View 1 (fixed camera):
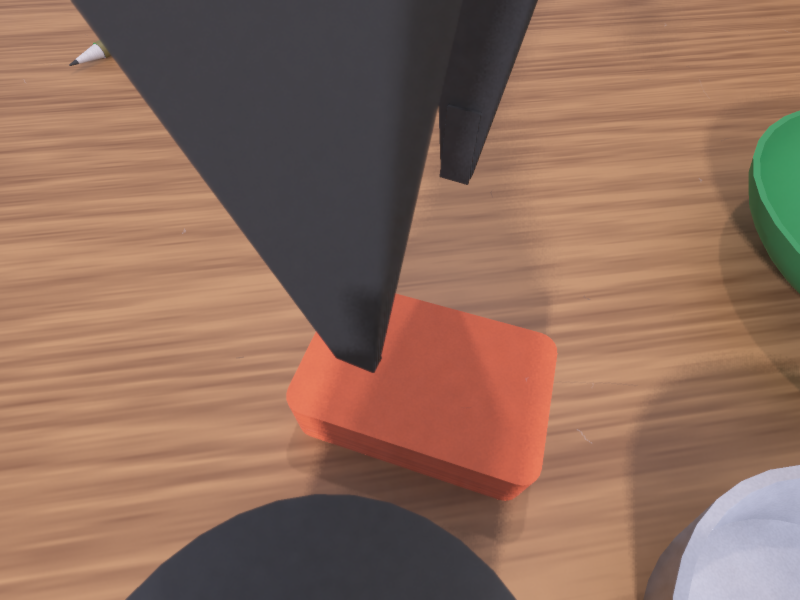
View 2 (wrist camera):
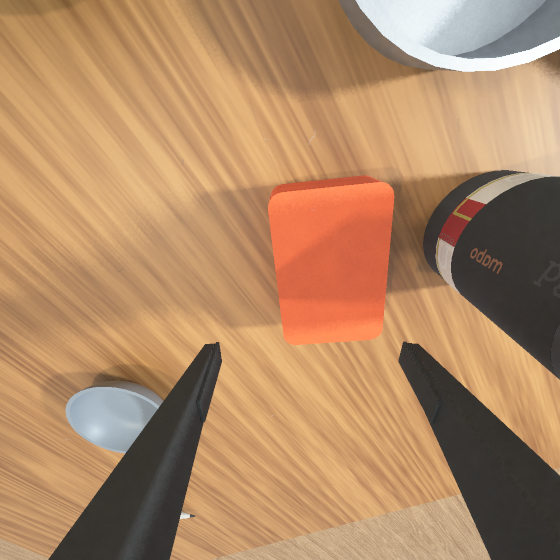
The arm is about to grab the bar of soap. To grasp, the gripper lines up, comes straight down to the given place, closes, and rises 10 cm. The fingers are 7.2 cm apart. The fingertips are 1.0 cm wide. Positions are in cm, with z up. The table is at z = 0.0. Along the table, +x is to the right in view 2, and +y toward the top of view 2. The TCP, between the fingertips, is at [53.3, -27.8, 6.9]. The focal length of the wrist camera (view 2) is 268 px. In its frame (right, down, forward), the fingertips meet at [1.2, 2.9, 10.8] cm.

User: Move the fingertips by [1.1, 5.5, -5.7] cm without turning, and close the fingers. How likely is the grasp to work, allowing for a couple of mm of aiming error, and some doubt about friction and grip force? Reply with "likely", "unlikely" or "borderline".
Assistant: borderline
